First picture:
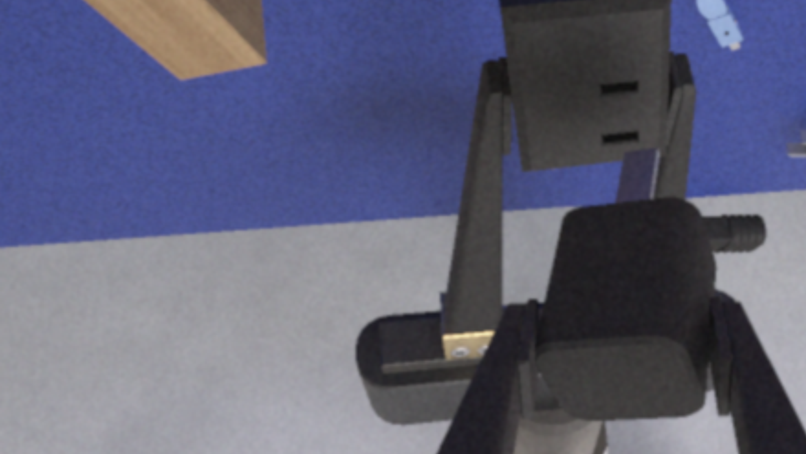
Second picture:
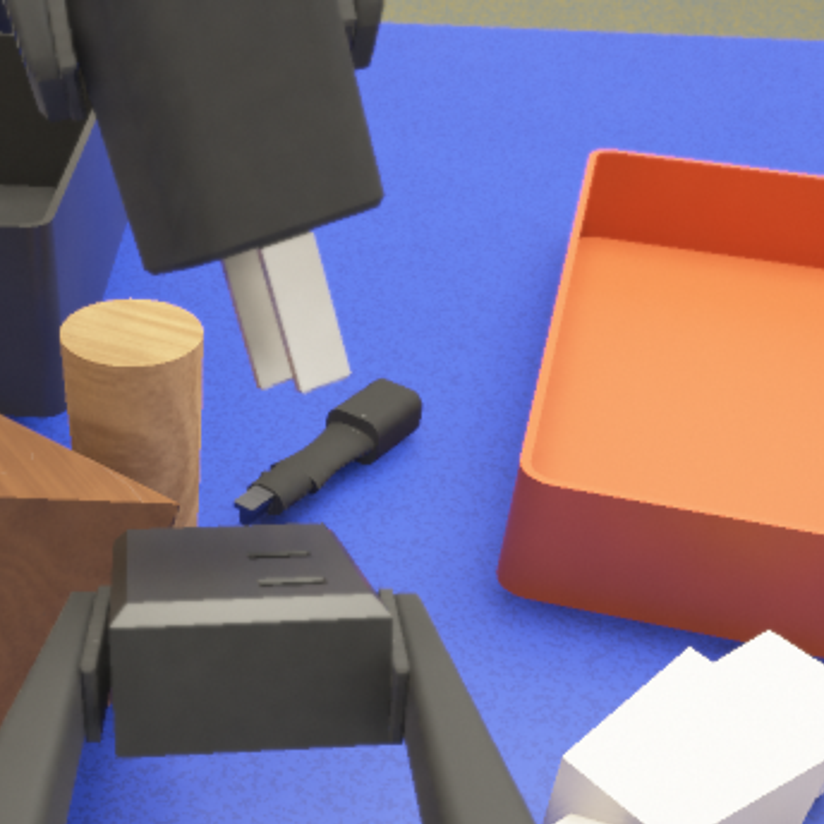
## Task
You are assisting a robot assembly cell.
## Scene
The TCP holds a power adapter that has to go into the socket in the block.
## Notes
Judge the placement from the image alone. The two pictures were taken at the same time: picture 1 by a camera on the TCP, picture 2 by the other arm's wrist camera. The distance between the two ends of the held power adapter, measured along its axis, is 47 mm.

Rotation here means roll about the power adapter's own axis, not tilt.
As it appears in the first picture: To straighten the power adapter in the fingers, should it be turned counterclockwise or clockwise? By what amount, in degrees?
Clockwise, 16°
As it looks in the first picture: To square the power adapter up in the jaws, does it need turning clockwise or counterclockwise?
Clockwise
